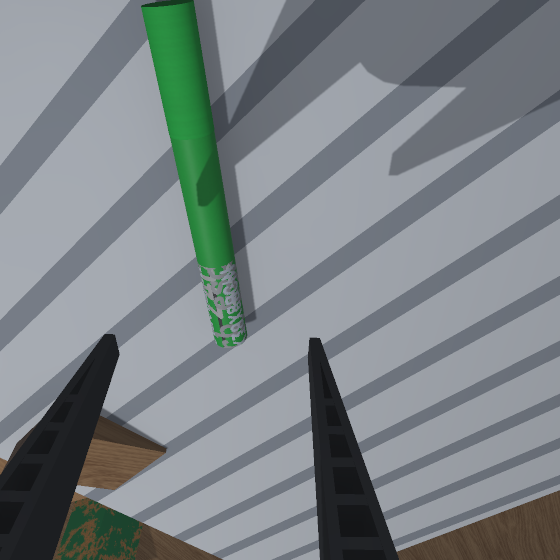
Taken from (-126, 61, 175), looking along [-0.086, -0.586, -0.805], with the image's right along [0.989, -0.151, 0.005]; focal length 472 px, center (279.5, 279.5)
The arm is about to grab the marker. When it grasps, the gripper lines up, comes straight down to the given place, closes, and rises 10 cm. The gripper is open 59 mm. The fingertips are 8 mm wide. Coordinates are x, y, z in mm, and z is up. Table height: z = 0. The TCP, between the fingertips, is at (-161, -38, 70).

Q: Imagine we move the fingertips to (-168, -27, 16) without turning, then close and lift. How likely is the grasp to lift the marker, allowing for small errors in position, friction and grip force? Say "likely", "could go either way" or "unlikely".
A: unlikely

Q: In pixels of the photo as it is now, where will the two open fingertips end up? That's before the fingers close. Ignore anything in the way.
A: (128, 227) and (280, 231)

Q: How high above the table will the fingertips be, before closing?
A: 16 mm
